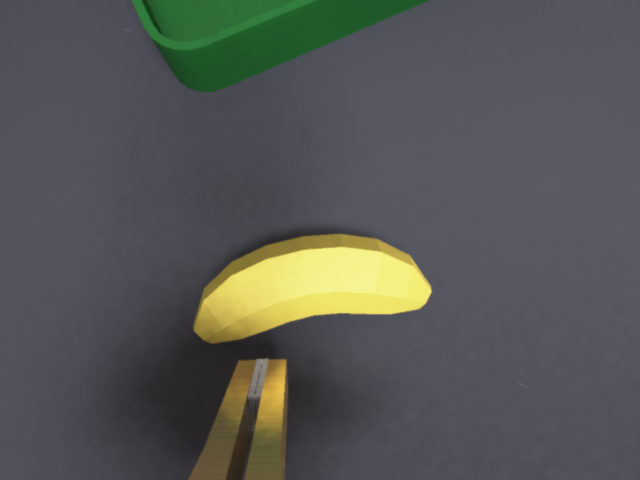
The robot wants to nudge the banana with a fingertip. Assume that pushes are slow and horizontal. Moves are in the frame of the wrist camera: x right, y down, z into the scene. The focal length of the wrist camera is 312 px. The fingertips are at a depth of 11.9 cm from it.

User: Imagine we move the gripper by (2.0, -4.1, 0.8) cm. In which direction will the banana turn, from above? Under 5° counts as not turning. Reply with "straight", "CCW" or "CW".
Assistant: CW

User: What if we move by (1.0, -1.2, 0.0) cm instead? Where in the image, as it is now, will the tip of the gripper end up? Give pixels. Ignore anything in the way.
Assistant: (291, 343)

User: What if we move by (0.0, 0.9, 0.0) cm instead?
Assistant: (264, 397)
